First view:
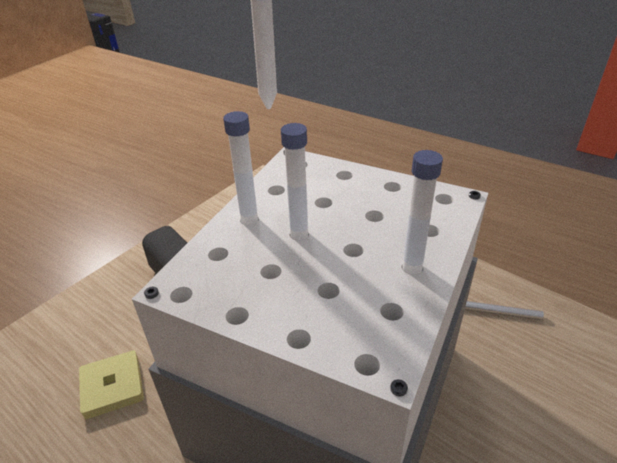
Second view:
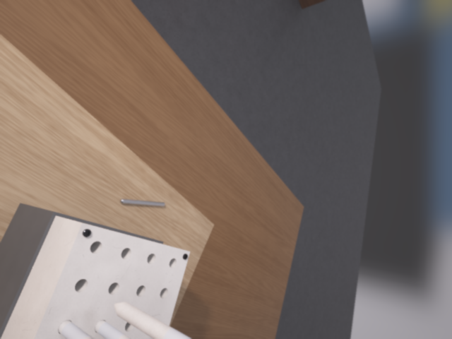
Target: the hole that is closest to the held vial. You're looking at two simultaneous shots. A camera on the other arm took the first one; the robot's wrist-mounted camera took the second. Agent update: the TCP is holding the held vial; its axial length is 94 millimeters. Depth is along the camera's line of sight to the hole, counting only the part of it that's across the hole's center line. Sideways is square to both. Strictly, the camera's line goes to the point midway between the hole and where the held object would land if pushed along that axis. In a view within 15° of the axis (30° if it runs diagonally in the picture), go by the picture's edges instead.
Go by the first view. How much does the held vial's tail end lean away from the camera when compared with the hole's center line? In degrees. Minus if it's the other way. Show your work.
If it were straight, the held vial would be seen about 64° from end-on
It's seen about 62° from end-on
Its tail end leans 64 - 62 = 2° toward the camera, so its tip points away from the camera
Answer: -2

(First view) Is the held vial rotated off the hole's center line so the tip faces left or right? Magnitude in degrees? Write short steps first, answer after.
Tip at (268, 108)
30 mm back along its center line: (264, 40)
If it were straight, that would be at (262, 39)
The difference has a component of 1.1 px right
At about 2.47 px/mm, that's 1.1 / 2.47 = 0.4 mm
Its tail end leans asin(0.4 / 30) = 1° that way, so its tip points left
Answer: Left, 1°
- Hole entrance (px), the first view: (276, 190)
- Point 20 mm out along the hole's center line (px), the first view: (273, 155)
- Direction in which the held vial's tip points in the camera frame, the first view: [0.01, 0.75, 0.67]
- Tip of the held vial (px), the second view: (115, 304)
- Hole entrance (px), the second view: (81, 285)
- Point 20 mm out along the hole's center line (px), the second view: (95, 294)
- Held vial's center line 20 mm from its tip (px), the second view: (136, 317)
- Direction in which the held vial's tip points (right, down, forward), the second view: [-0.80, -0.04, 0.60]
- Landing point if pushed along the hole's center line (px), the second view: (80, 284)
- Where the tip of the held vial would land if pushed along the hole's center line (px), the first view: (275, 189)
